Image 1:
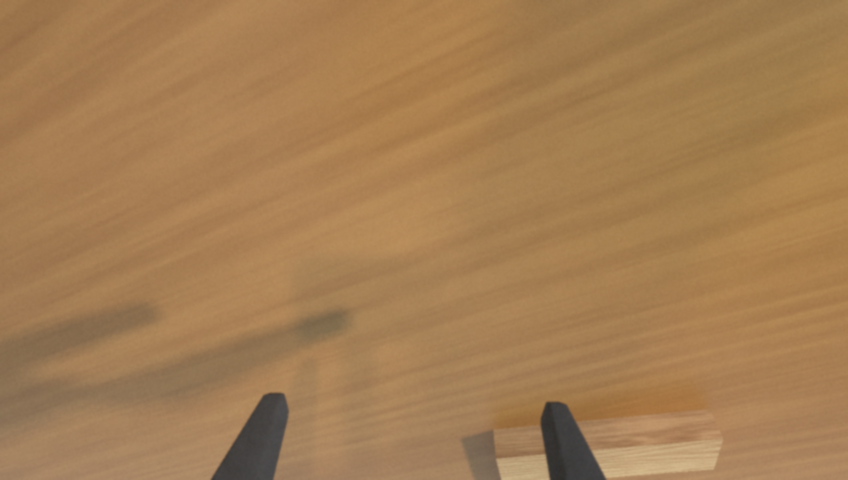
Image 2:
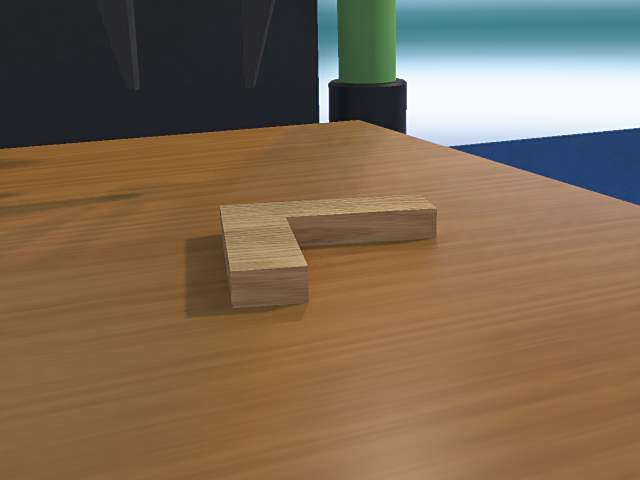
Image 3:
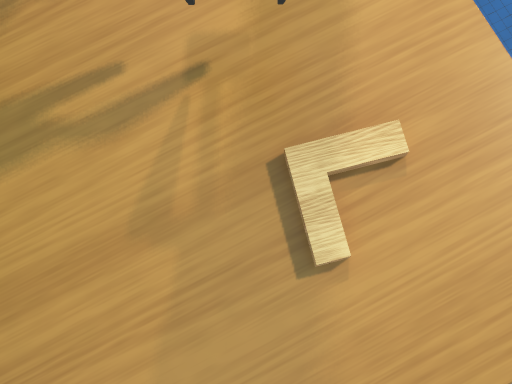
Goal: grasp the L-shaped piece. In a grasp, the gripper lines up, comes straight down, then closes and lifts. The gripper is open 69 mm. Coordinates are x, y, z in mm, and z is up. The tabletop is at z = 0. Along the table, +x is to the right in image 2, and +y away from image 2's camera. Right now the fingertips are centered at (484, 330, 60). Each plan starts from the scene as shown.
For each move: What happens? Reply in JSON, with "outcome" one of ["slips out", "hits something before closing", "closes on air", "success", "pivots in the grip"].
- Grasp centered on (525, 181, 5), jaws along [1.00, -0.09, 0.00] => {"outcome": "success"}
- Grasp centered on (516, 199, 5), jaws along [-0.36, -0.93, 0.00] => {"outcome": "slips out"}
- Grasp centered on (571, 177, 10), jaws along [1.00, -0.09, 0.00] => {"outcome": "hits something before closing"}
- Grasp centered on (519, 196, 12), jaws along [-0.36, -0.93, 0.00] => {"outcome": "slips out"}
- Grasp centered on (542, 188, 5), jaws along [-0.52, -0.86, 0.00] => {"outcome": "hits something before closing"}
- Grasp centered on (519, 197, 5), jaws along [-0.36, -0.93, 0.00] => {"outcome": "slips out"}
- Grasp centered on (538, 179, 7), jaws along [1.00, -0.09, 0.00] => {"outcome": "success"}
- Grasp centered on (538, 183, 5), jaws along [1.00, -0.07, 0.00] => {"outcome": "success"}
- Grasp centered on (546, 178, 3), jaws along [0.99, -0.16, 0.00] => {"outcome": "success"}
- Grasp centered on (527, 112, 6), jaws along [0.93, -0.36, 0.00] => {"outcome": "slips out"}
